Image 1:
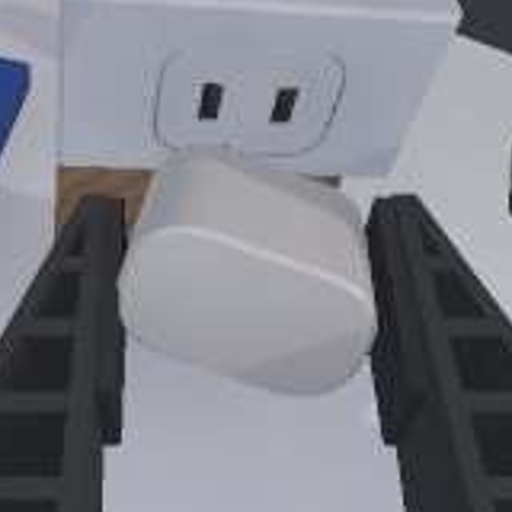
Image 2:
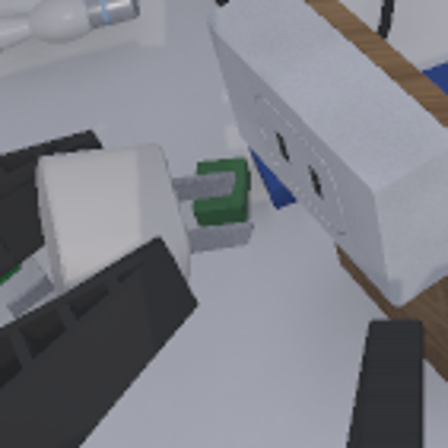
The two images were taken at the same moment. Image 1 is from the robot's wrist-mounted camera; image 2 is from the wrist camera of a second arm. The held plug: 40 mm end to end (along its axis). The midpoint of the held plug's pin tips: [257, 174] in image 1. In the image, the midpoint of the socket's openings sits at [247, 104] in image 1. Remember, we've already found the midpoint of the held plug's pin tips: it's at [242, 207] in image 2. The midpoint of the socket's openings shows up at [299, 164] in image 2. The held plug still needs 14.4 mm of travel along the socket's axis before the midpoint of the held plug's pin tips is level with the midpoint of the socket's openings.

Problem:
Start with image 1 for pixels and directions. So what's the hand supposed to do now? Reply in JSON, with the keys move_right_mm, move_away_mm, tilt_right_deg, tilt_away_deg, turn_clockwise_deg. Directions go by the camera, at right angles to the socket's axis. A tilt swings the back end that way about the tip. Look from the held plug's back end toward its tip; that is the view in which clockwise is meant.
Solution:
{"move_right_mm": 0.3, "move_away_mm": -1.7, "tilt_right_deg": 6, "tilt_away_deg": 24, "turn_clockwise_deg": -11}
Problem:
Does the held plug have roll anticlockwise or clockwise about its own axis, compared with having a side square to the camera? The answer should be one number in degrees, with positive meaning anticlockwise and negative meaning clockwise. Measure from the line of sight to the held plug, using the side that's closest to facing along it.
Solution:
-16
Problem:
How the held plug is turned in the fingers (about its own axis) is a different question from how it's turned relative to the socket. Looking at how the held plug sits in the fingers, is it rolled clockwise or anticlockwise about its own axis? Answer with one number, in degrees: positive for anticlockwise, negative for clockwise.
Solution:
-19
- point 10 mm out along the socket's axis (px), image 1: [254, 147]
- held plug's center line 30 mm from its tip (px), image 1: [247, 275]
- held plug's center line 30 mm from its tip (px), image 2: [97, 228]
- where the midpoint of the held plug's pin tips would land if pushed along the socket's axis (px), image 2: [301, 171]
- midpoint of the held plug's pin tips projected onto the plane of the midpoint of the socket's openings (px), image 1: [247, 111]
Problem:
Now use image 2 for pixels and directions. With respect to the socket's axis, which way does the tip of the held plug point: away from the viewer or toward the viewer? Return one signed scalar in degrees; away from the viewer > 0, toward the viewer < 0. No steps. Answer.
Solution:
8
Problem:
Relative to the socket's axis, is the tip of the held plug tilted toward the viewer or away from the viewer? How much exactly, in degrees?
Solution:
away, 8 deg
